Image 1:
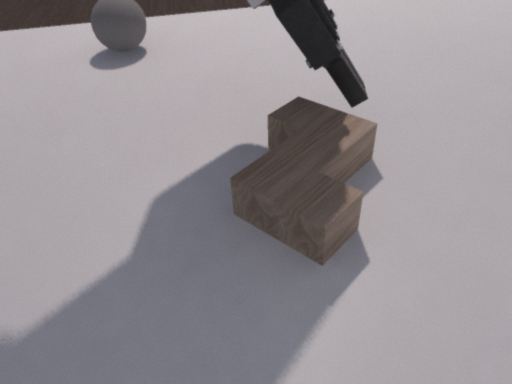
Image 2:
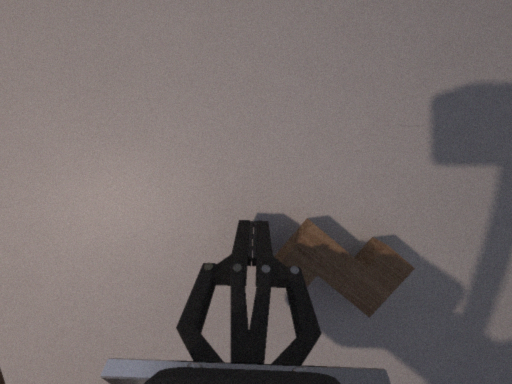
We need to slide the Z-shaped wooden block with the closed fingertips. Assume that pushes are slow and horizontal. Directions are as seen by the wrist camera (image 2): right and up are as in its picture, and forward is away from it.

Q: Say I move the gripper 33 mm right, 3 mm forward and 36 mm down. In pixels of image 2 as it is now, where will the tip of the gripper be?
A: (301, 276)

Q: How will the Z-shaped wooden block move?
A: It slides, and turns counterclockwise by about 25° (seen from above).
